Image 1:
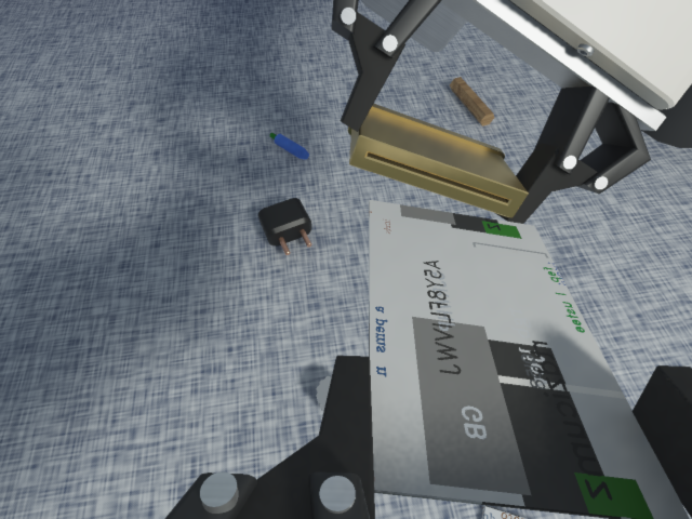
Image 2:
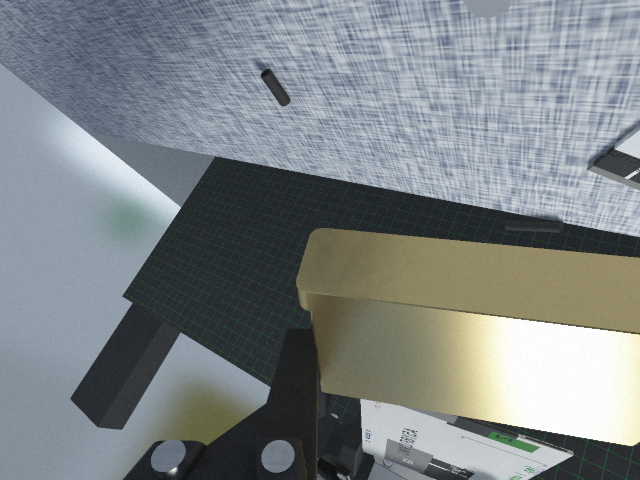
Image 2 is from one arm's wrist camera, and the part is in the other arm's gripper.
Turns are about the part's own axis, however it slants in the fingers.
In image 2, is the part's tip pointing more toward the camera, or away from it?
toward

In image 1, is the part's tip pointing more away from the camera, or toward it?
away

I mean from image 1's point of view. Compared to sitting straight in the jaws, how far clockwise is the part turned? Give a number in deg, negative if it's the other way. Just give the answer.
8
